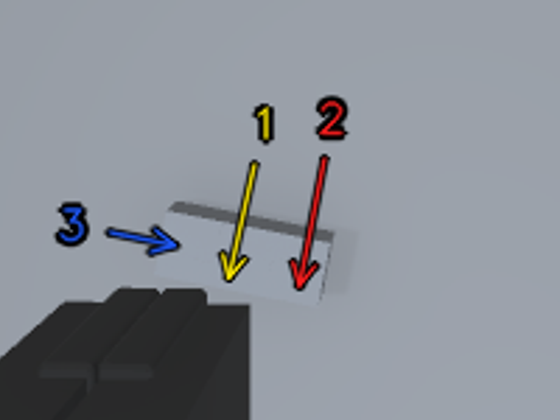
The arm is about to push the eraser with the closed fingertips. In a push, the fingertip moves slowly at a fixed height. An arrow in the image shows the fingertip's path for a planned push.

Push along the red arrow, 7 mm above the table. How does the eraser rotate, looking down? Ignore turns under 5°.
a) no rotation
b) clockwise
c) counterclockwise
b
